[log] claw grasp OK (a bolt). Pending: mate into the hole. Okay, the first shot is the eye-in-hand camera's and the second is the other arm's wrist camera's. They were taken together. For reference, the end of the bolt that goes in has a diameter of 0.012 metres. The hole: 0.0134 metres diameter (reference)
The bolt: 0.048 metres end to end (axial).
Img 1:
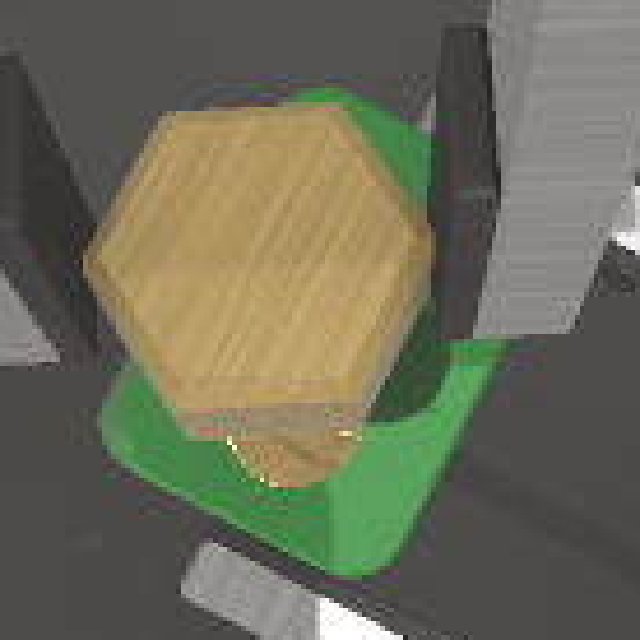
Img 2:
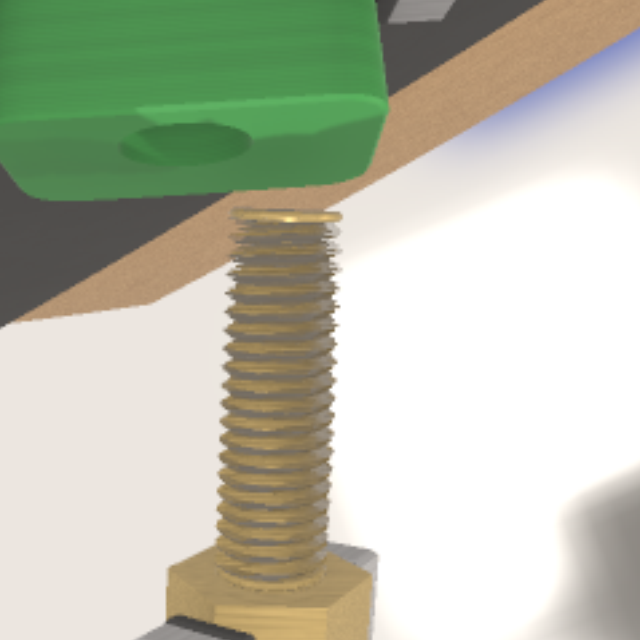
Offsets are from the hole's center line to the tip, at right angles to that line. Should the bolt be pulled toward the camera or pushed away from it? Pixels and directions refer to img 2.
pulled

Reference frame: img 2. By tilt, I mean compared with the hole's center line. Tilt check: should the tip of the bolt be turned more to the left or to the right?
left

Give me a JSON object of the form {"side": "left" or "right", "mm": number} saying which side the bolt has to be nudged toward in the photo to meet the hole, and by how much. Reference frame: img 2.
{"side": "left", "mm": 9.7}

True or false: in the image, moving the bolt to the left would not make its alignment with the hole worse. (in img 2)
True

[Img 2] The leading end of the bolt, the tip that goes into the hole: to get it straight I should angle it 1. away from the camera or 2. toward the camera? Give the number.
1
